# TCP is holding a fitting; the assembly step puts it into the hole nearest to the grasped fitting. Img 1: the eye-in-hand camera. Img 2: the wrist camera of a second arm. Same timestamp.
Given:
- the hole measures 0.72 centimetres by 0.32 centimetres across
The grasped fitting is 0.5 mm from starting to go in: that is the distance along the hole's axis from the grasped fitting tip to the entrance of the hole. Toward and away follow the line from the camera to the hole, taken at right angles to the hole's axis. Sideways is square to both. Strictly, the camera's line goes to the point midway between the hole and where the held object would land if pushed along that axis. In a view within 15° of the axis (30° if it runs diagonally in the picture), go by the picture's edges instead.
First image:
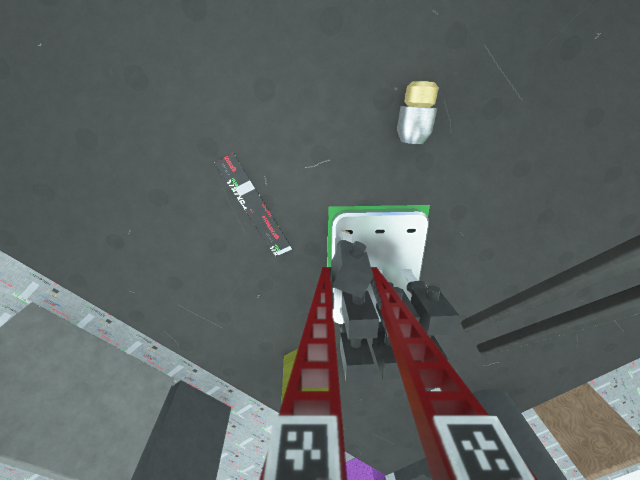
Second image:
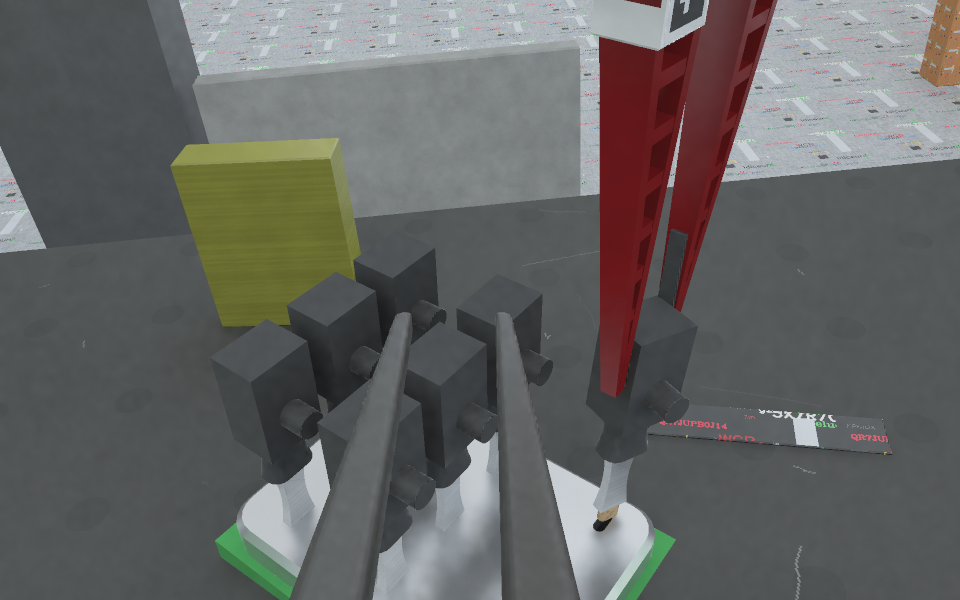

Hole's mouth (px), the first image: (348, 232)
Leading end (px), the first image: (345, 232)
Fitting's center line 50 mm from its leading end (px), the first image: (349, 264)
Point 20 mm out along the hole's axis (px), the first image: (353, 243)
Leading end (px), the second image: (606, 515)
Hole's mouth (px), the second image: (602, 521)
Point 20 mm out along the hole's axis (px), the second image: (608, 475)
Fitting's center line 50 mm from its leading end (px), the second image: (636, 379)
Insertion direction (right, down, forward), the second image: [0.01, 0.78, 0.63]
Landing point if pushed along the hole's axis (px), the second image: (606, 516)
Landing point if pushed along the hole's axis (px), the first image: (345, 232)
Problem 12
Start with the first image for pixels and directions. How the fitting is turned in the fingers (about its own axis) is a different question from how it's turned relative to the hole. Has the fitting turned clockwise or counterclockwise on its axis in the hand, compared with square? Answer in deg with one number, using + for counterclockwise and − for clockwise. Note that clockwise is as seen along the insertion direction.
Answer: -22
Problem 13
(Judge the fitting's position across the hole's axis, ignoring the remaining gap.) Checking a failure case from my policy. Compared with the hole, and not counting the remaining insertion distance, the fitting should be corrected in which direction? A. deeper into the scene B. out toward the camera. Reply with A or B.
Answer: A
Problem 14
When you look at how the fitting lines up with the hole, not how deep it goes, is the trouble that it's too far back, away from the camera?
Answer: No
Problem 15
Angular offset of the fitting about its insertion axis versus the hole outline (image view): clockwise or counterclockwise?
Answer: clockwise
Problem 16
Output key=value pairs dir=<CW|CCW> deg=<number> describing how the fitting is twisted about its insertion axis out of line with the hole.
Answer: dir=CW deg=22
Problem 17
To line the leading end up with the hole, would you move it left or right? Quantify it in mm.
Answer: Right, 2.1 mm
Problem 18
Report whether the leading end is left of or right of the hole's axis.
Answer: Left
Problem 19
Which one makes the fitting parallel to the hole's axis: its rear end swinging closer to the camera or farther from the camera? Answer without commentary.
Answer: Farther
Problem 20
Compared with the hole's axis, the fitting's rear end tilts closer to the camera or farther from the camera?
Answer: Closer
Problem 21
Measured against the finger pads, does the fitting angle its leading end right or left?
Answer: Right
